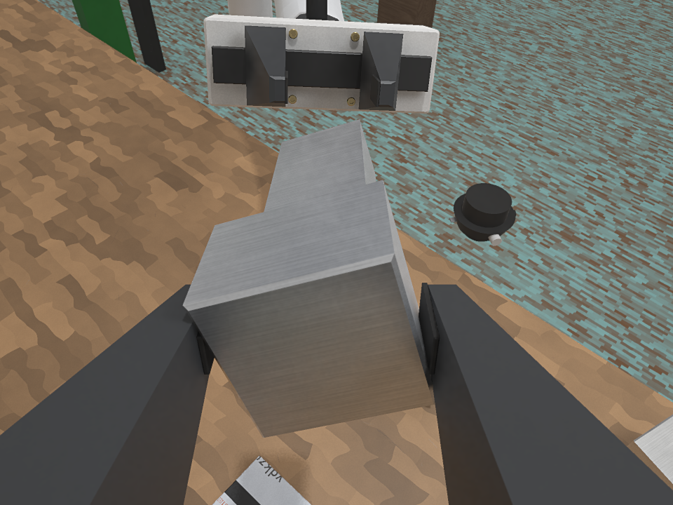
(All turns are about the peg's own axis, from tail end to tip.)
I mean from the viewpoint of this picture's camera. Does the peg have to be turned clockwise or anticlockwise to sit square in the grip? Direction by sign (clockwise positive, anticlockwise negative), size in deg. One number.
16.7
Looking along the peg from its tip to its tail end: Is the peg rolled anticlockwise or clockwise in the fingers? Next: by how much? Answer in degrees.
16.7° clockwise
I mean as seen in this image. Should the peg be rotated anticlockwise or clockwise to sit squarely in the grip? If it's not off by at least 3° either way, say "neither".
clockwise
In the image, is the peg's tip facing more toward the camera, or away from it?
away
